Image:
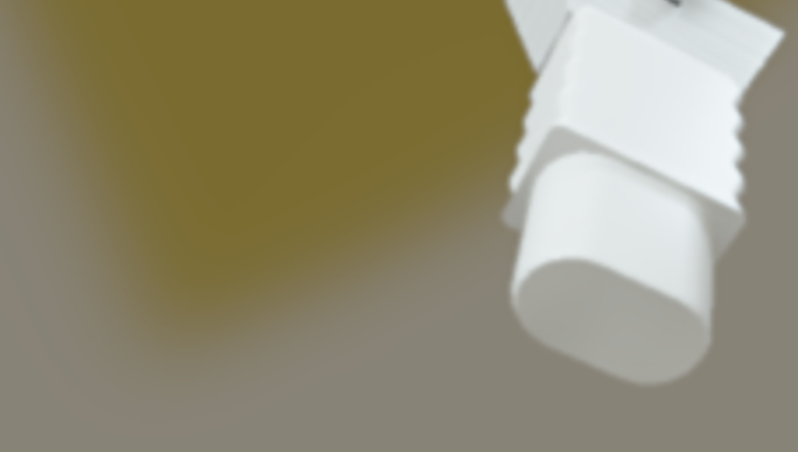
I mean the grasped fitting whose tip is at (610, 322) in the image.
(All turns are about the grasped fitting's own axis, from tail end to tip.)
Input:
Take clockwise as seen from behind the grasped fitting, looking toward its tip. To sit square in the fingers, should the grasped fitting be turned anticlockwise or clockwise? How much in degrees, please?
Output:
6.1° anticlockwise
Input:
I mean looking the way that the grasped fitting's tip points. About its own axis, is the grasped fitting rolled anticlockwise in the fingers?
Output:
no
